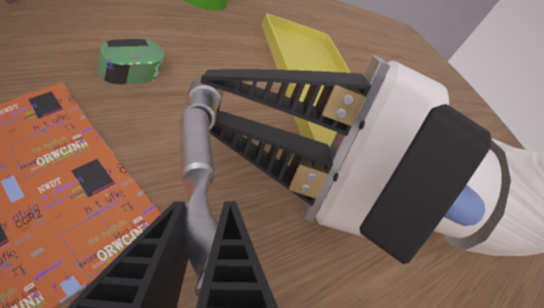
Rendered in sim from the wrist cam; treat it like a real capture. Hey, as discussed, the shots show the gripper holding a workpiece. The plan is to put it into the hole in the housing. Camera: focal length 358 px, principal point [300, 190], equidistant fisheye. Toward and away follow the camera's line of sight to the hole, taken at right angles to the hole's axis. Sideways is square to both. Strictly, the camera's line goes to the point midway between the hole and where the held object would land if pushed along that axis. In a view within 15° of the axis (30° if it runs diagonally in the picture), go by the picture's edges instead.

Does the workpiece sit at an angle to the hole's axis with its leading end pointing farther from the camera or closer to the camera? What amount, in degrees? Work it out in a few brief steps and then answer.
Leading end at [194, 118]
50 mm back along its center line: [200, 204]
If it were straight, that would be at [175, 184]
The difference has a component of 15.4 px farther from the camera
At about 2.6 px/mm, that's 15.4 / 2.6 = 5.9 mm
Its rear end leans asin(5.9 / 50) = 7° that way, so its leading end points closer to the camera
Answer: closer, 7°
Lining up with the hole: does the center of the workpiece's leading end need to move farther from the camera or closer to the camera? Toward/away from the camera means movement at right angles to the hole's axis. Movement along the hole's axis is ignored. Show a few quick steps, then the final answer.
Leading end at [194, 118], hole at [198, 119]
Gap along the axis ≈ 11.4 mm
Pushed straight in, it lands at [197, 108]
Its miss has a component of 9.7 px closer to the camera
Scale that way ≈ 2.02 px/mm
Offset = 9.7 / 2.02 = 4.8 mm
Answer: farther
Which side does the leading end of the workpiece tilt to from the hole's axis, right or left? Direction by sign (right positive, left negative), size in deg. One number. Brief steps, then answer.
Leading end at [194, 118]
50 mm back along its center line: [200, 204]
If it were straight, that would be at [175, 184]
The difference has a component of 29.8 px right
At about 3.18 px/mm, that's 29.8 / 3.18 = 9.4 mm
Its rear end leans asin(9.4 / 50) = 11° that way, so its leading end points left
Answer: -11
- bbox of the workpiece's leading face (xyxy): [183, 109, 205, 128]
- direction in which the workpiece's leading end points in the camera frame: [-0.26, -0.69, 0.67]
